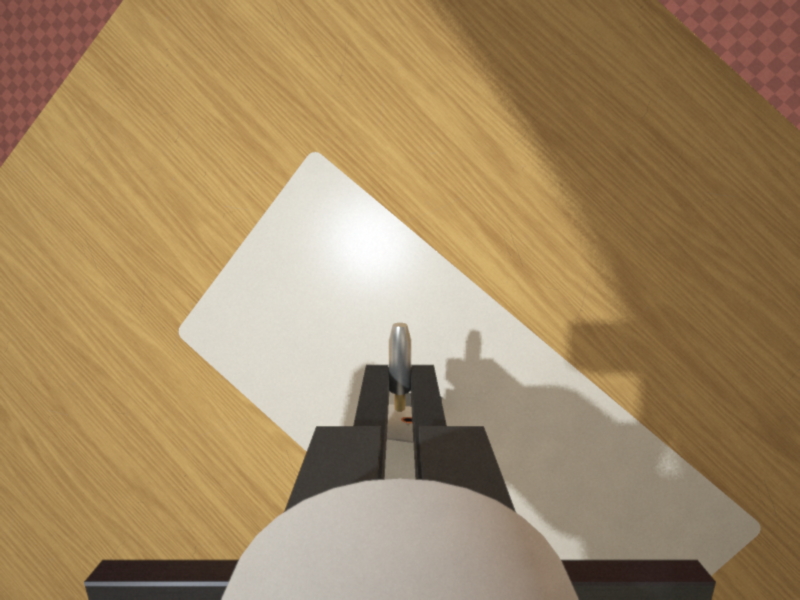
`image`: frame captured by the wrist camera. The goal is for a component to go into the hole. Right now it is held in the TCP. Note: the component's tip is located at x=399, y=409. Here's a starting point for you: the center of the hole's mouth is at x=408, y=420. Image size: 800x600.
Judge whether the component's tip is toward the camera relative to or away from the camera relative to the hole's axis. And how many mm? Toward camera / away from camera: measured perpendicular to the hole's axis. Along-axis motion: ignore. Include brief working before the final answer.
Tip at x=399, y=409, hole at x=408, y=420
Gap along the axis ≈ 5.5 mm
Pushed straight in, it lands at x=399, y=420
Its miss has a component of 1.6 px toward the camera
Scale that way ≈ 0.8 px/mm
Offset = 1.6 / 0.8 = 2.0 mm
Answer: toward, 2.0 mm
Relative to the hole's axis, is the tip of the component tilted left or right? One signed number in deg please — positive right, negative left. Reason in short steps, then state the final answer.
Tip at x=399, y=409
30 mm back along its center line: x=399, y=352
If it were straight, that would be at x=404, y=349
The difference has a component of 4.3 px left
At about 2.11 px/mm, that's 4.3 / 2.11 = 2.0 mm
Its tail end leans asin(2.0 / 30) = 4° that way, so its tip points right
Answer: +4
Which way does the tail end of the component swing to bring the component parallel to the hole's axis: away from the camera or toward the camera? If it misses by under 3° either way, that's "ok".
away
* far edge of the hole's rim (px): x=408, y=417
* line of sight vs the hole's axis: 68°
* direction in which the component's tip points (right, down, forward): [0.00, 0.97, 0.25]
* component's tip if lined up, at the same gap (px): x=409, y=409
